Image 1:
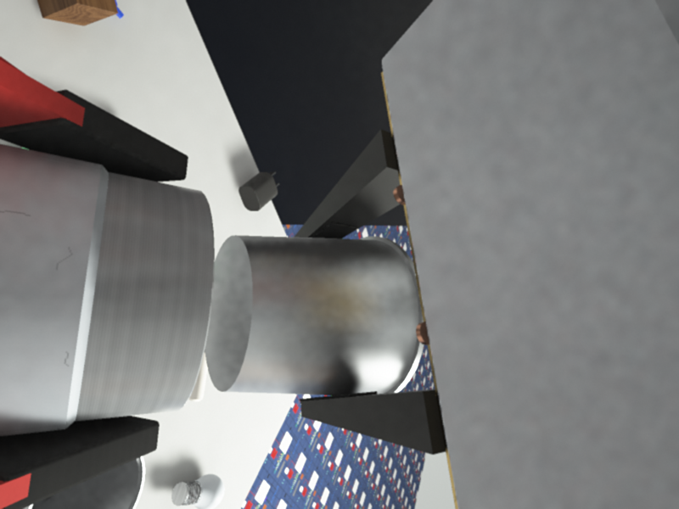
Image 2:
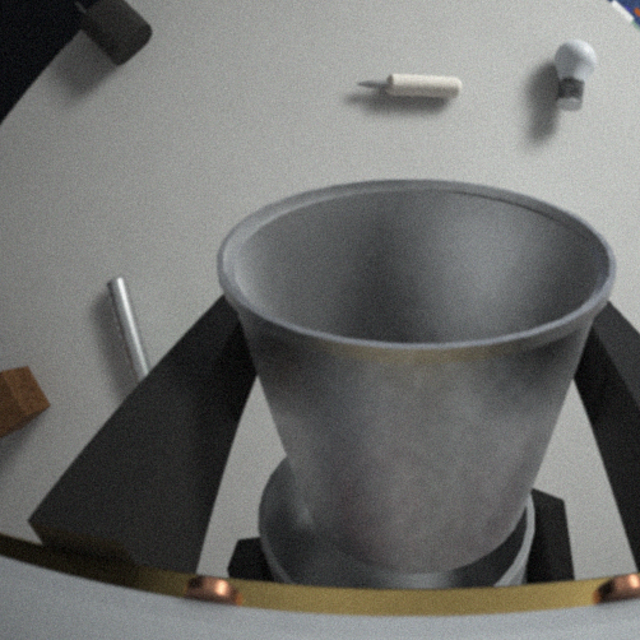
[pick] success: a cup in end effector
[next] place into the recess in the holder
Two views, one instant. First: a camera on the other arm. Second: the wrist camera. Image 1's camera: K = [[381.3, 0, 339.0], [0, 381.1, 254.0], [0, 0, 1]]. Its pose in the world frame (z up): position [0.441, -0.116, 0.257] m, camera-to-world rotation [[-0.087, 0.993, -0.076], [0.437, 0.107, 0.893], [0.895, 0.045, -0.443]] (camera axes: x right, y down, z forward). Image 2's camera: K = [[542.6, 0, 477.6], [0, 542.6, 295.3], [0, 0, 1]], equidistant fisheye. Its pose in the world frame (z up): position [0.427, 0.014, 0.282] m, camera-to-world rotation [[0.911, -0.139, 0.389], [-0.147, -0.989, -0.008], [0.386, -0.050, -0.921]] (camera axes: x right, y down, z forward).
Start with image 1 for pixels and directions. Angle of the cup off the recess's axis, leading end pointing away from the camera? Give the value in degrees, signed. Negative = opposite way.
0
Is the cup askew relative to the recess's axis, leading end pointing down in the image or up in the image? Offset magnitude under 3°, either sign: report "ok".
ok
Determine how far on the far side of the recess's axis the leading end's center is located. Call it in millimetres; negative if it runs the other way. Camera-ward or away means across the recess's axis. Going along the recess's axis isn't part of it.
-3.9
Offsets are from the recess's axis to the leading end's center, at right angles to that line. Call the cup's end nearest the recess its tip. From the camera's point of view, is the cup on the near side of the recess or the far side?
The near side.
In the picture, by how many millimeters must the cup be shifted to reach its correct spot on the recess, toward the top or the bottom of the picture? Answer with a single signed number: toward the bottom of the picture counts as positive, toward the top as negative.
-3.9 mm
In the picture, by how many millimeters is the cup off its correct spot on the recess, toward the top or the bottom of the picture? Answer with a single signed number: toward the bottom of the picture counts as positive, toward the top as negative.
+3.9 mm
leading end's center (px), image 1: (224, 310)
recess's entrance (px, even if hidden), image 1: (183, 296)
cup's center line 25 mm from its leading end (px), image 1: (296, 313)
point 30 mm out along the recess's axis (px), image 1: (274, 301)
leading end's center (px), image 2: (415, 480)
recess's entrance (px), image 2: (395, 504)
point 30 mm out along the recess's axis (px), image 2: (391, 408)
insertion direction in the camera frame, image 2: [-0.07, 0.88, 0.48]
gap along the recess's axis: 11.8 mm
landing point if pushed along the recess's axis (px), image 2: (415, 514)
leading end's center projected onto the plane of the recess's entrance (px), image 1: (184, 309)
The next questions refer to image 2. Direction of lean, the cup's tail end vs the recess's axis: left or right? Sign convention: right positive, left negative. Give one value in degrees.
0
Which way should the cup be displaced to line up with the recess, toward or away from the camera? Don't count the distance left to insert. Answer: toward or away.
away
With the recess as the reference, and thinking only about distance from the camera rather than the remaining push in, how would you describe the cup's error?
Closer to the camera than the target
